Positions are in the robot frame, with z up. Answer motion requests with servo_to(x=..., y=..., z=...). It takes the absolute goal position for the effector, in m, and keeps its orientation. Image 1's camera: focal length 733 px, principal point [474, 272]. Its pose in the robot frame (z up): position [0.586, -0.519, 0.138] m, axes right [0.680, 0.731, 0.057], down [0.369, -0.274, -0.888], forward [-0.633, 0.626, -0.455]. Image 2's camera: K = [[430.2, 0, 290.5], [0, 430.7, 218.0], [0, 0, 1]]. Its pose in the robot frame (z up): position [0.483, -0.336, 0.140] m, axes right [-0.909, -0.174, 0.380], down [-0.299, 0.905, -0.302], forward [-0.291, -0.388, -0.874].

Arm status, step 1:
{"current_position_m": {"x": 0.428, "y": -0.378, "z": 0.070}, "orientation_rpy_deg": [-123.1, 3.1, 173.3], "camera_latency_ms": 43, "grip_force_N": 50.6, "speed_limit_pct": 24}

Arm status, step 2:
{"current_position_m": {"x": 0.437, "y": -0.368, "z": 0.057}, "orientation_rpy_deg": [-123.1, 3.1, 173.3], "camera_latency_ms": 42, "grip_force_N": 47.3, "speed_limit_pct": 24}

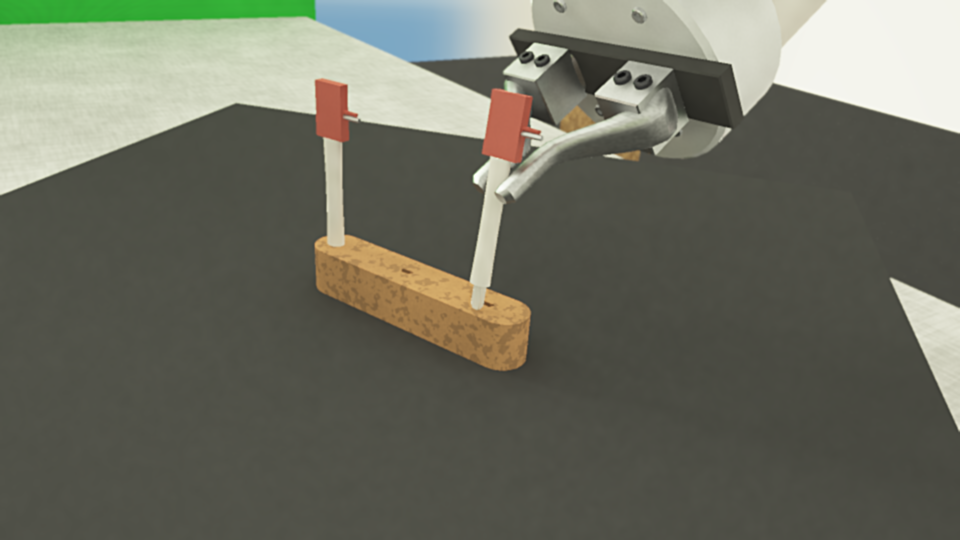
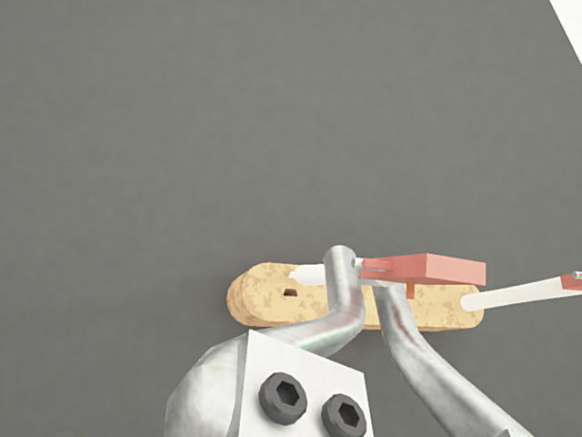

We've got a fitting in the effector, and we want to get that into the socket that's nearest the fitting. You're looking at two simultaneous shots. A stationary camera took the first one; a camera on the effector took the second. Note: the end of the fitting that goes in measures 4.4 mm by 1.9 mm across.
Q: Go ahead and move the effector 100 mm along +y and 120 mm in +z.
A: servo_to(x=0.437, y=-0.268, z=0.177)

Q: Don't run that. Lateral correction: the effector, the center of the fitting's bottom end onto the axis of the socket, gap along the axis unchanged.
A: servo_to(x=0.437, y=-0.363, z=0.057)

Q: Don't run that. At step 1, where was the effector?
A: {"x": 0.428, "y": -0.378, "z": 0.070}

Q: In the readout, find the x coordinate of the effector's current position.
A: 0.437 m
